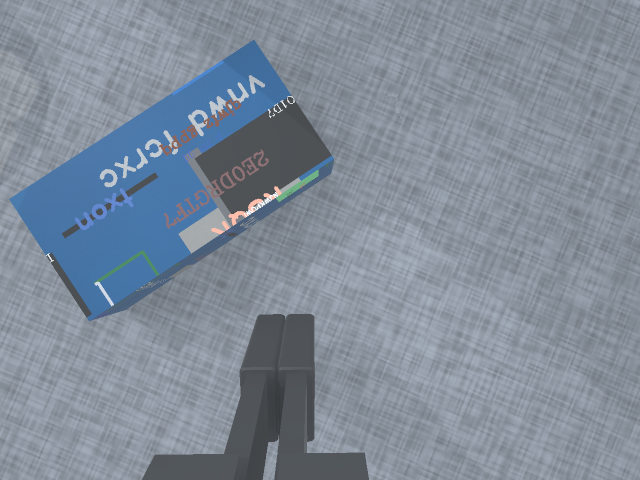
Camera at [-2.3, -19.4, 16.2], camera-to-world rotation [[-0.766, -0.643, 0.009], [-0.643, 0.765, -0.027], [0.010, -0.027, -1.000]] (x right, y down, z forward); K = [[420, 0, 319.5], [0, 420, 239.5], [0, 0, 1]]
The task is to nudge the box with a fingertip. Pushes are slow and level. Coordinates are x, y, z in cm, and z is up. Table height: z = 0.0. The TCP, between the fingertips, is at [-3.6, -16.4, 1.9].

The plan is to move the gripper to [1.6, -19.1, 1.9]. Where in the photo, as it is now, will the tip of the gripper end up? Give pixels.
[220, 184]

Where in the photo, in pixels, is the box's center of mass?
[184, 185]

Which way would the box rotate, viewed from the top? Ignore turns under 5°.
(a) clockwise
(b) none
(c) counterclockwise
c
